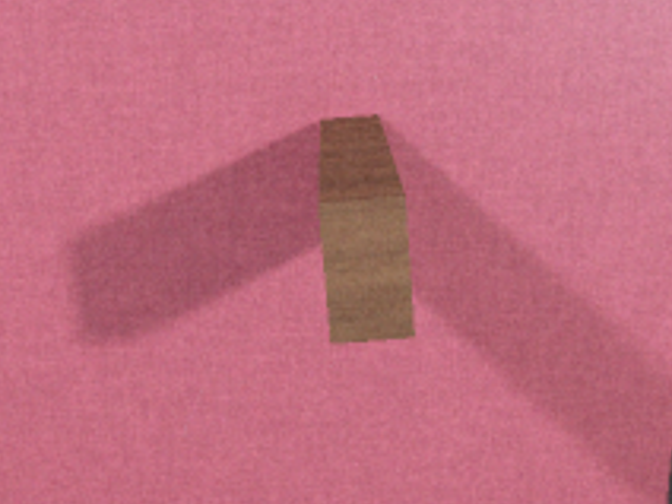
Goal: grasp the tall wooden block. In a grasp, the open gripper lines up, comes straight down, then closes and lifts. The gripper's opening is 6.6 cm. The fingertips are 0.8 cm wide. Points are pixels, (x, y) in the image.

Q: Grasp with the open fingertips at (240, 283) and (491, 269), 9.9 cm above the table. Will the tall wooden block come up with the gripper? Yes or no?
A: Yes
